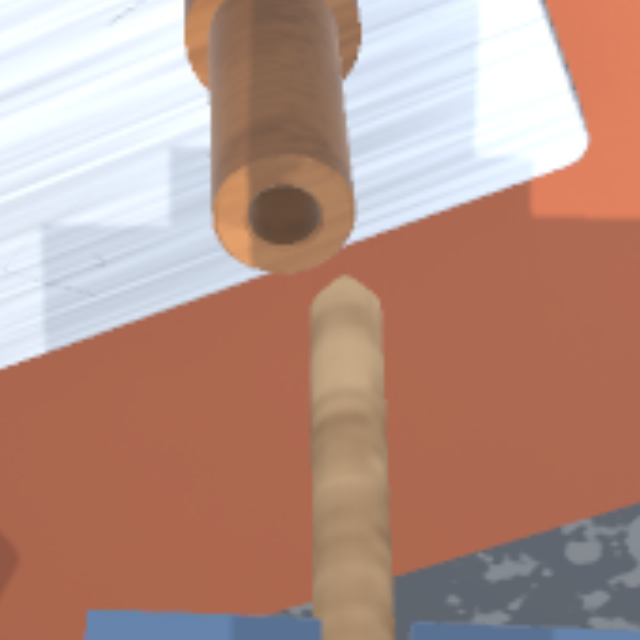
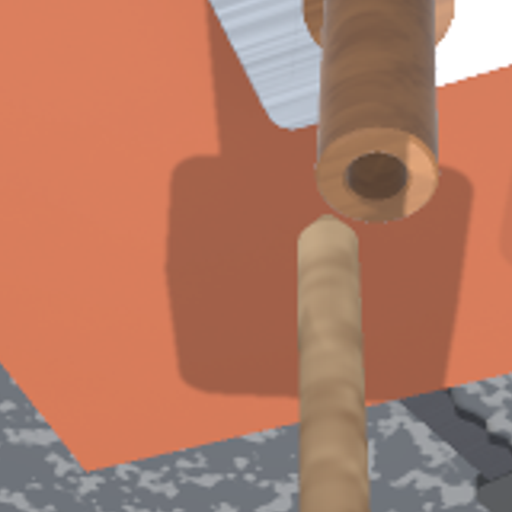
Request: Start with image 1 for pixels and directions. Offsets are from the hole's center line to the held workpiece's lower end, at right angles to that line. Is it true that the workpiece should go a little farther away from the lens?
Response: No
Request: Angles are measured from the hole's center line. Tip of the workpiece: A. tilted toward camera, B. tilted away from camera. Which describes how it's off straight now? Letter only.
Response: A
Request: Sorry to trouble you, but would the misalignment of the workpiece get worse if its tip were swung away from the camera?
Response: No
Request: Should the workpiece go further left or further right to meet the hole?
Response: left
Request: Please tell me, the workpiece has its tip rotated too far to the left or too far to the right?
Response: Too far to the right.
